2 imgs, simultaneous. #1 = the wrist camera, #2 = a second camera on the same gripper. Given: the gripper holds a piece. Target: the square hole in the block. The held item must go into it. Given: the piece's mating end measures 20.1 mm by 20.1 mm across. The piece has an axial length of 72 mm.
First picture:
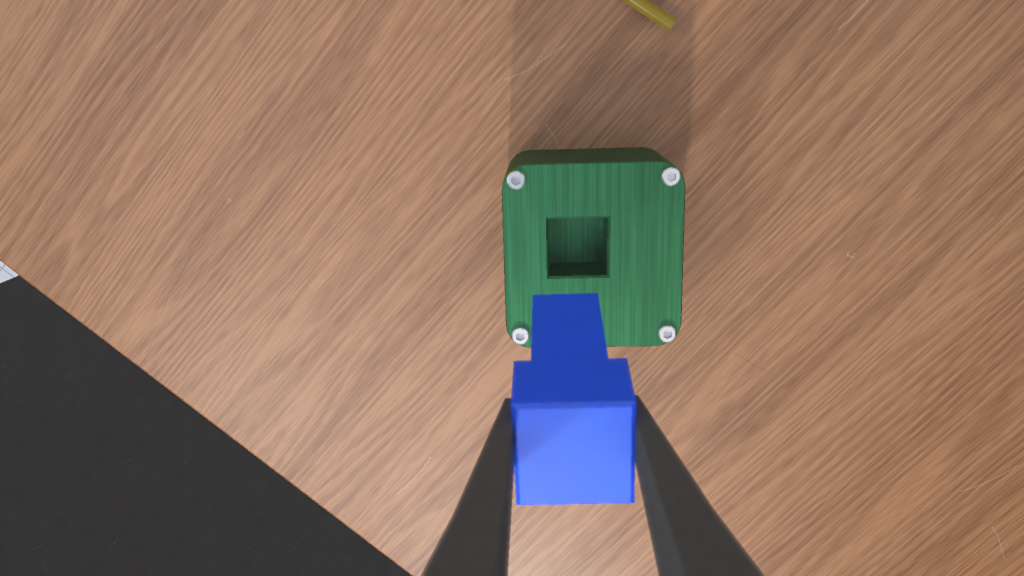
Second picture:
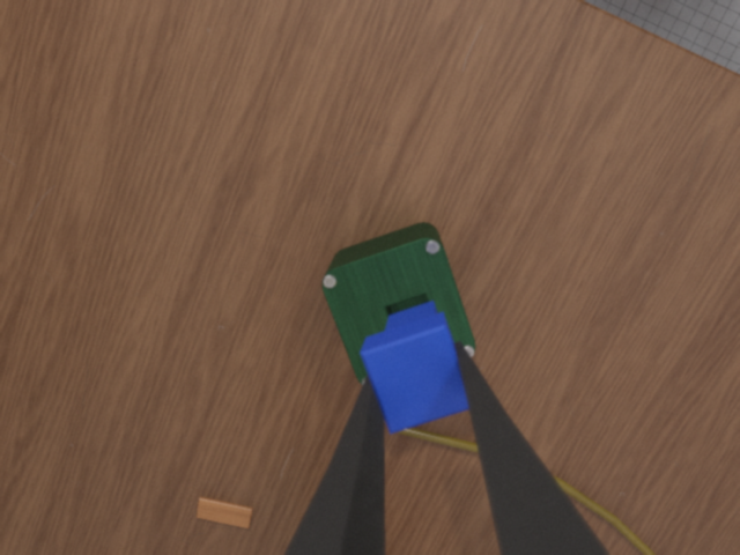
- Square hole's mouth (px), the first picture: [578, 247]
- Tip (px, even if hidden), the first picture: [565, 322]
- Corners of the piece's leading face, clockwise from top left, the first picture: [534, 295], [595, 294], [595, 348], [537, 349]
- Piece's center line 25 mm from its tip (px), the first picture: [568, 359]
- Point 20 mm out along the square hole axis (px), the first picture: [580, 260]
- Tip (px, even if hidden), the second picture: [418, 329]
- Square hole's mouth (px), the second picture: [411, 320]
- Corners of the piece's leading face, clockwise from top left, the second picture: [391, 316], [432, 302], [446, 342], [405, 356]
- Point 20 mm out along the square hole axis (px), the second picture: [412, 333]
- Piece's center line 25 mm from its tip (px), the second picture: [418, 343]
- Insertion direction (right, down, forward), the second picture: [0.04, -0.25, 0.97]
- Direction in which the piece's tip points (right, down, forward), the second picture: [0.08, -0.13, 0.99]
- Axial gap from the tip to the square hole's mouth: 51.7 mm
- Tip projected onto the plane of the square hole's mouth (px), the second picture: [415, 295]
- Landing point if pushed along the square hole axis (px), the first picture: [562, 279]

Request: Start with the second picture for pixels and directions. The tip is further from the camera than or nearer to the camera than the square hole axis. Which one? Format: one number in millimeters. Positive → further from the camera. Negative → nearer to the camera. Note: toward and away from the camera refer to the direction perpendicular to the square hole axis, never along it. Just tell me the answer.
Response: -13.3

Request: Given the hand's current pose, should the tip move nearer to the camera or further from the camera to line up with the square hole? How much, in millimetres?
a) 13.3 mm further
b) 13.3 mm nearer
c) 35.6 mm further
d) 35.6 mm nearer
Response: a

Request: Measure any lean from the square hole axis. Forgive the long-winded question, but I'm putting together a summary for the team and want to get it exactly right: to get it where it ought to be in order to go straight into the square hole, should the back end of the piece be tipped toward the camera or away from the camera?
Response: Away

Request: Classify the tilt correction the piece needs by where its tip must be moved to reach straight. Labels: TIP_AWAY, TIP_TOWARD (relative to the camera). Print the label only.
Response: TIP_TOWARD

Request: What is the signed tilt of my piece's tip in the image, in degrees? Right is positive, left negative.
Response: 2°

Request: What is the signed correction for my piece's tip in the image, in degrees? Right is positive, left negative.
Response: -2°

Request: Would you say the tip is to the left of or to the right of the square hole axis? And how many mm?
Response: Right, 3.0 mm

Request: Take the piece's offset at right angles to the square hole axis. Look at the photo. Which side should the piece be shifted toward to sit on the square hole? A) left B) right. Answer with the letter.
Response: A

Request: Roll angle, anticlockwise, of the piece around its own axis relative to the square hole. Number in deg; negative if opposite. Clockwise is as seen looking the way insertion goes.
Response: +1

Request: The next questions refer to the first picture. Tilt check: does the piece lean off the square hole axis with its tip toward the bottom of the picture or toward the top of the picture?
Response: Up

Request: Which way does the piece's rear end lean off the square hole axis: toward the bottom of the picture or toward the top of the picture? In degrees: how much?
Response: Down, 7°

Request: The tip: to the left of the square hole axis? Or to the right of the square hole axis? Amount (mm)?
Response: Left, 5.8 mm

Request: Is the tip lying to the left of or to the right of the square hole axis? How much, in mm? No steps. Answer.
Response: Left, 5.8 mm
